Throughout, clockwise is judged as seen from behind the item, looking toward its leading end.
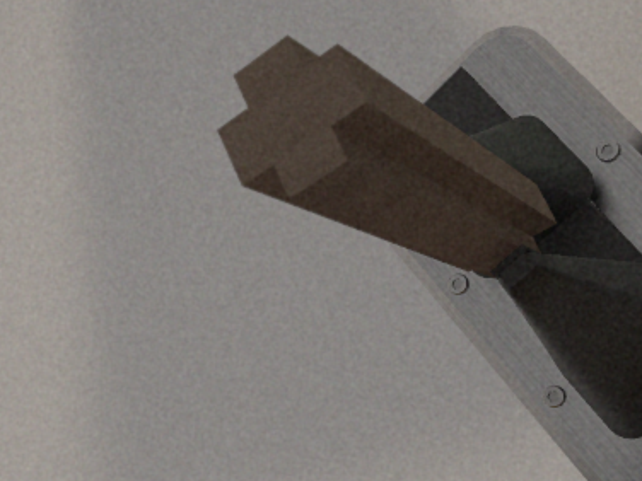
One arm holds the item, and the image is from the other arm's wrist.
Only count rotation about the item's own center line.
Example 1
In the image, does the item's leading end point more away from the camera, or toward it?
Toward

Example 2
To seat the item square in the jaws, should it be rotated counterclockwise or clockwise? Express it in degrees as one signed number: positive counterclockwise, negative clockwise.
-14

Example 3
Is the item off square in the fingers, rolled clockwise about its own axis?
No
